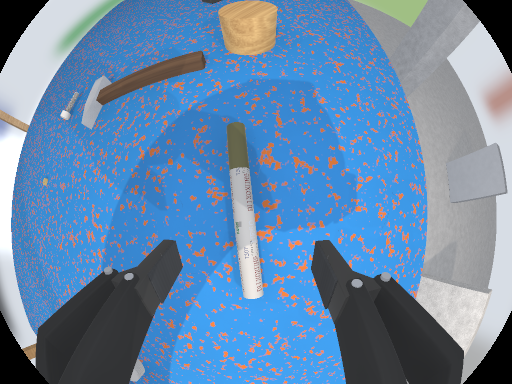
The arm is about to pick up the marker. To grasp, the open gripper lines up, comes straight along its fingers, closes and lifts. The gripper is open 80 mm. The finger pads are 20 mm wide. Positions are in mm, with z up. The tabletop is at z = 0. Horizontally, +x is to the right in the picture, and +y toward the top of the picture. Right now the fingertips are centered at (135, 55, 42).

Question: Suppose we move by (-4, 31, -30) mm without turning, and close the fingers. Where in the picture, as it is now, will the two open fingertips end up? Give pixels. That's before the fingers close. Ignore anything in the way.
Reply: (191, 208) and (296, 207)

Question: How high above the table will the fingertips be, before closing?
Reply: 12 mm

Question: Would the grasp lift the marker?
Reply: Yes.

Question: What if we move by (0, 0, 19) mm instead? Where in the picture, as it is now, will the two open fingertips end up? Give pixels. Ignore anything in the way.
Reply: (163, 260) and (324, 263)

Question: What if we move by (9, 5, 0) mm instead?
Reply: (192, 247) and (327, 246)
